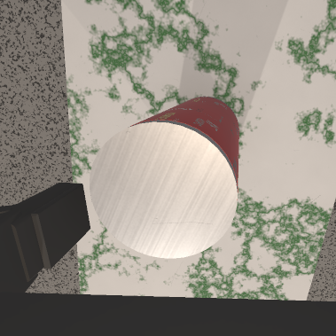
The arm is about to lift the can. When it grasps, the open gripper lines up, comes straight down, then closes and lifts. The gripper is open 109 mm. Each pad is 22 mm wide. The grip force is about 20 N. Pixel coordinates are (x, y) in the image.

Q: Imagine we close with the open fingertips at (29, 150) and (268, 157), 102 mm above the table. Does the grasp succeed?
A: Yes
